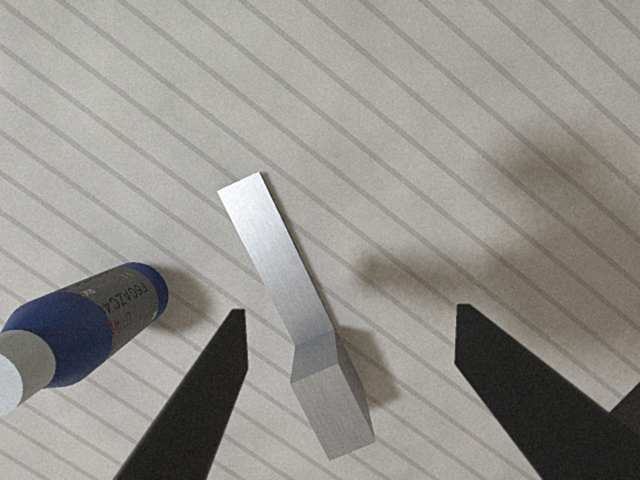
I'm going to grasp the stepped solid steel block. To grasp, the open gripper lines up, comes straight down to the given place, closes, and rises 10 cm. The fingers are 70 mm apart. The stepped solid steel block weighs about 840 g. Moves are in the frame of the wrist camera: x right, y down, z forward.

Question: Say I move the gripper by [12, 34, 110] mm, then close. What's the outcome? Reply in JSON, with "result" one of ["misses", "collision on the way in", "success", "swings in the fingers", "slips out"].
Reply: {"result": "collision on the way in"}

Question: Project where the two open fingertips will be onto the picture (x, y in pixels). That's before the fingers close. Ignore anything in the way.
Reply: [300, 342] and [406, 340]

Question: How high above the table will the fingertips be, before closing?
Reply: 10 mm

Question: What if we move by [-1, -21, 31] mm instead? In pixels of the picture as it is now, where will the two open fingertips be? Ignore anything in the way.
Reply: [259, 269] and [422, 265]
